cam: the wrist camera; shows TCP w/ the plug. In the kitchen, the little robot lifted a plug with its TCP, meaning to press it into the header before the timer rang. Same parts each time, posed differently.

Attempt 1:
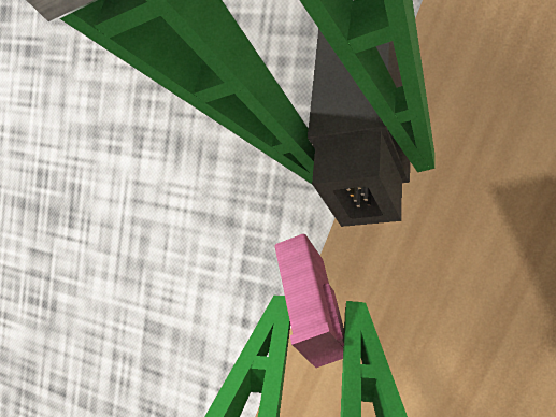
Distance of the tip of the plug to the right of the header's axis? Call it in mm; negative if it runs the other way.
-12.4

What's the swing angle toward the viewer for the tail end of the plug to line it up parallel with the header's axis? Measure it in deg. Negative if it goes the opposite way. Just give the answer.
-10

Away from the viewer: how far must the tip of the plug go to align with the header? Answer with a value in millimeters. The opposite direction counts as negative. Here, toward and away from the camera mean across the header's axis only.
-8.6

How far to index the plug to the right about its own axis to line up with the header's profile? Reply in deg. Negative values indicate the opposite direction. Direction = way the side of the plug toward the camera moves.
-1

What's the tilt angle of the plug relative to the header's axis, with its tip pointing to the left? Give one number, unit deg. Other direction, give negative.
16

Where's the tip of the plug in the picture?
(299, 252)

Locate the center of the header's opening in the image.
(358, 203)

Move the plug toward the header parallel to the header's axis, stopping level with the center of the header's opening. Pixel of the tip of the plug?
(302, 217)

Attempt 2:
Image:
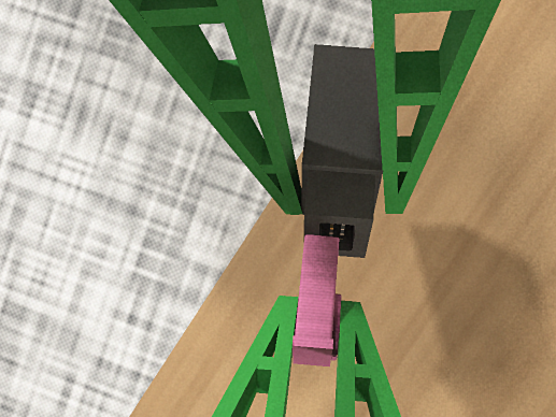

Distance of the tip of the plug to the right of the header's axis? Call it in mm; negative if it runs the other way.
-3.2

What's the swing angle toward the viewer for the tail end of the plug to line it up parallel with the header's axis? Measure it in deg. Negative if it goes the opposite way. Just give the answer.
0

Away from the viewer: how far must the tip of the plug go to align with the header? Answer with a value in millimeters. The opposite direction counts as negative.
-1.1

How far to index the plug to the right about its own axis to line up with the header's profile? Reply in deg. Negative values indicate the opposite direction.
0

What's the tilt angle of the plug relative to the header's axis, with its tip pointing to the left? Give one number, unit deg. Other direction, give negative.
0

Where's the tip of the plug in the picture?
(321, 247)

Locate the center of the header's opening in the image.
(336, 237)

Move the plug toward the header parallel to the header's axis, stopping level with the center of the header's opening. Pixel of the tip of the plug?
(322, 238)

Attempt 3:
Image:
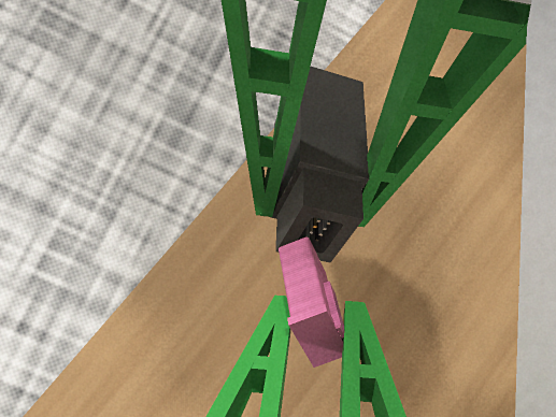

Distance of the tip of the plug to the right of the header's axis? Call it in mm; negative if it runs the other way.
-3.6

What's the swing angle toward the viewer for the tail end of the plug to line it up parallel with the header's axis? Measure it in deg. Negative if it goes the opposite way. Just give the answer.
-17

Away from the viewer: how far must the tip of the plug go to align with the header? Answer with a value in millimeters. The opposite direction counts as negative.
-0.8

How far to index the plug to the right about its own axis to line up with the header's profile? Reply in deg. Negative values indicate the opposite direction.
39

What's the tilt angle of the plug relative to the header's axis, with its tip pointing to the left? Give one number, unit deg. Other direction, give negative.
9

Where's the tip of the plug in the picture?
(302, 260)

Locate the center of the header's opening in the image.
(317, 236)

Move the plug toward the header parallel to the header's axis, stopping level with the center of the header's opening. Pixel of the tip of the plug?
(302, 237)

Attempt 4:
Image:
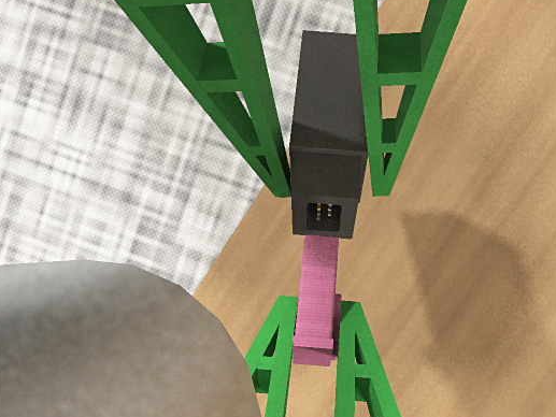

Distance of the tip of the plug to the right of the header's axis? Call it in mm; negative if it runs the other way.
0.0

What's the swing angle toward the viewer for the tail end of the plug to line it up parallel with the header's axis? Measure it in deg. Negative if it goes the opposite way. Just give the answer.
0

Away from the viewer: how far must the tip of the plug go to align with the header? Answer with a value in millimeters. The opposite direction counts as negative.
0.0

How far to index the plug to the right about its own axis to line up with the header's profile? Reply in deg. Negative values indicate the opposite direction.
0

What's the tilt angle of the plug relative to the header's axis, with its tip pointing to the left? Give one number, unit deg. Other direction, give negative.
0

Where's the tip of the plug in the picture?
(321, 247)

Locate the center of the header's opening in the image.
(323, 217)

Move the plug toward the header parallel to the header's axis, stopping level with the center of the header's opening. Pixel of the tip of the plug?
(323, 217)

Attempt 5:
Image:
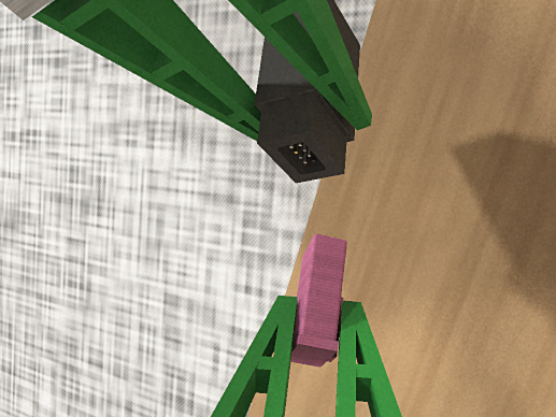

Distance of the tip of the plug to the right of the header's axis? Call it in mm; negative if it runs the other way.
7.3

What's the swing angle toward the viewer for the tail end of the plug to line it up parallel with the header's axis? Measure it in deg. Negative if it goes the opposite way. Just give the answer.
-1

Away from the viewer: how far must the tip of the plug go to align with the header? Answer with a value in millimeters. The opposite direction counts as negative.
7.1

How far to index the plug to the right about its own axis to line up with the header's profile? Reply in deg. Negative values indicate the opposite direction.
-40

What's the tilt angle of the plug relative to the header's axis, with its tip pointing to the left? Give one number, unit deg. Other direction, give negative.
-3

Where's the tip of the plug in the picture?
(324, 248)

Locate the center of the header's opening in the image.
(302, 159)

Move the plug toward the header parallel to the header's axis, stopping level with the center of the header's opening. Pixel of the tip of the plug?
(332, 146)

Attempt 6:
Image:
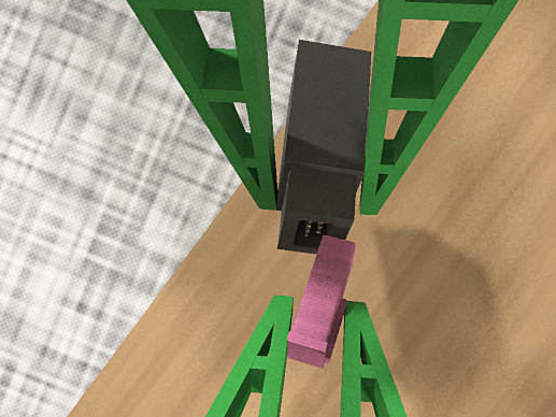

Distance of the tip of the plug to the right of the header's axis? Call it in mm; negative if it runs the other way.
5.9

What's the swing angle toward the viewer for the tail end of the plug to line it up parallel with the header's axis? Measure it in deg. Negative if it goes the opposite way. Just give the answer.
1

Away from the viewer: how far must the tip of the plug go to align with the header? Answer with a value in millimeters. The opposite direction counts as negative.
-1.2

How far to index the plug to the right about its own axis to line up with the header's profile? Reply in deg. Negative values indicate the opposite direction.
7

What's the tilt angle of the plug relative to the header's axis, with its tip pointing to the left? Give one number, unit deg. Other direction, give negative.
-12

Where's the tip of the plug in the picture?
(338, 250)

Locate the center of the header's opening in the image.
(313, 235)

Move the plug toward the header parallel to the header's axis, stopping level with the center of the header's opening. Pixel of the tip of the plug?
(339, 239)

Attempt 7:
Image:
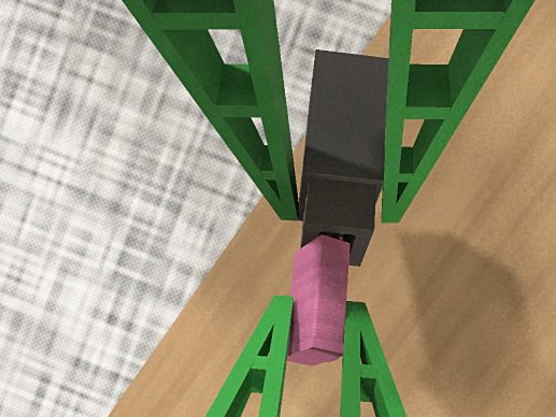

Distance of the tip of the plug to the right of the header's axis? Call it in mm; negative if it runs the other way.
-2.8

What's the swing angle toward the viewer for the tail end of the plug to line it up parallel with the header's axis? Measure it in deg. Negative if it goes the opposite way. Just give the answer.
0

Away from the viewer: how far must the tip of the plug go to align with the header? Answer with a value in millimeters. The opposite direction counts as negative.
-0.9

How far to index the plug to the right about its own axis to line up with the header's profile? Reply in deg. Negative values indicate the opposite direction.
-25

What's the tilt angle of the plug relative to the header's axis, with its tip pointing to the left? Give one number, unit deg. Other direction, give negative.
0

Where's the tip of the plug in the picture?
(321, 247)

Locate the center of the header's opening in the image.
(334, 245)

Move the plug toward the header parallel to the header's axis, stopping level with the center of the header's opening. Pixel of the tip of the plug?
(321, 246)

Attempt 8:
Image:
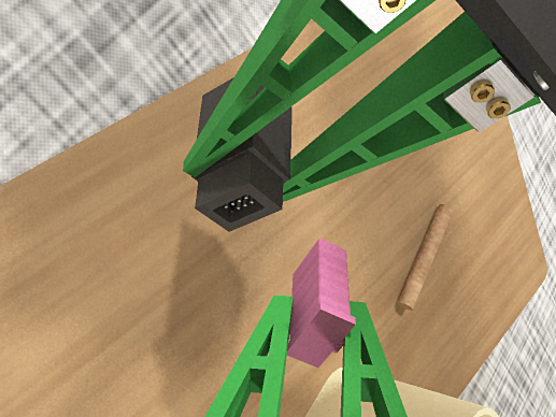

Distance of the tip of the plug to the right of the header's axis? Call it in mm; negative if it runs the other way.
21.2

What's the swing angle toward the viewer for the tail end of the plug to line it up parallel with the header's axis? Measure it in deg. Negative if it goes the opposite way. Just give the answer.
-21

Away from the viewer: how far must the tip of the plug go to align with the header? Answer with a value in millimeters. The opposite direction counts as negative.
20.2

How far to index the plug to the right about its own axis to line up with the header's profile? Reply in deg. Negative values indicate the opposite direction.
25

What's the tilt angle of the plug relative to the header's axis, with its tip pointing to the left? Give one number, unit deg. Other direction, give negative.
-2

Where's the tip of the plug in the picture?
(319, 262)

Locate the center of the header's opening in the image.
(238, 209)

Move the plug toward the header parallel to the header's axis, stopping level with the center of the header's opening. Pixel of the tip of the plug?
(318, 166)
